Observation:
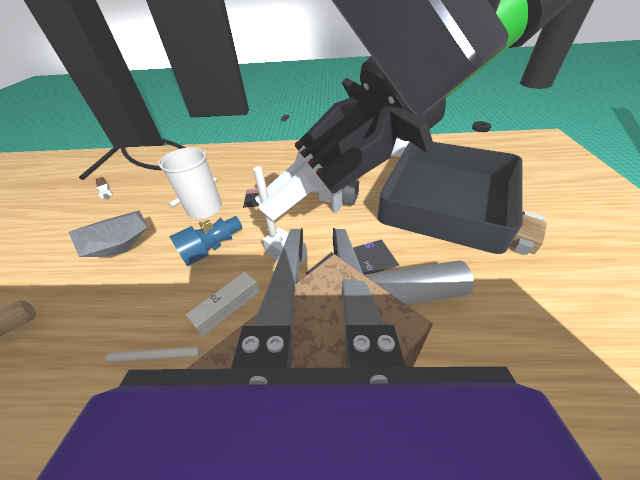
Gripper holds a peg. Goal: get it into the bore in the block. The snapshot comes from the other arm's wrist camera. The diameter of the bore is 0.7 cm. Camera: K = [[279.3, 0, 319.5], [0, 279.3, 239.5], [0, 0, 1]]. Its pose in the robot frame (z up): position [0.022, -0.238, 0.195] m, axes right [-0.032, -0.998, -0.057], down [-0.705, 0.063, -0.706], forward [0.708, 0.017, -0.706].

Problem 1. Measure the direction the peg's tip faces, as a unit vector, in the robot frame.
[0.00, 0.00, -1.00]
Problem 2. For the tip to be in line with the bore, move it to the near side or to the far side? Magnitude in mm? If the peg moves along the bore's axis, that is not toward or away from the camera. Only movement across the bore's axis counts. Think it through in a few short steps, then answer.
Tip at [273, 236], bore at [278, 239]
Gap along the axis ≈ 5.7 mm
Pushed straight in, it lands at [274, 240]
Its miss has a component of 0.3 px to the near side
Scale that way ≈ 0.76 px/mm
Offset = 0.3 / 0.76 = 0.4 mm
Answer: far side, 0.4 mm
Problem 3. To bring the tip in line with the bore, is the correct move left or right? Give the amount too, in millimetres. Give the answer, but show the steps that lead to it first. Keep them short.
Tip at [273, 236], bore at [278, 239]
Gap along the axis ≈ 5.7 mm
Pushed straight in, it lands at [274, 240]
Its miss has a component of 3.9 px left
Scale that way ≈ 1.12 px/mm
Offset = 3.9 / 1.12 = 3.5 mm
Answer: right, 3.5 mm
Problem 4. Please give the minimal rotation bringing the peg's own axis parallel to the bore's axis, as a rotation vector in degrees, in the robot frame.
[0, 0, 0]
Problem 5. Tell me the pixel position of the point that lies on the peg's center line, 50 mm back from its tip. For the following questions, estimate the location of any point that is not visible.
[262, 189]
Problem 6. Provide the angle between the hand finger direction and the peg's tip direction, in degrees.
61°
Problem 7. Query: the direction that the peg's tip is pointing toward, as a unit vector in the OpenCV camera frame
[0.06, 0.71, 0.71]
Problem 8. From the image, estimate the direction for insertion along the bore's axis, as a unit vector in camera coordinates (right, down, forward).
[0.06, 0.71, 0.71]
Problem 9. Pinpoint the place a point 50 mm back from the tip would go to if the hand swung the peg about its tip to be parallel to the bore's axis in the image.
[262, 189]
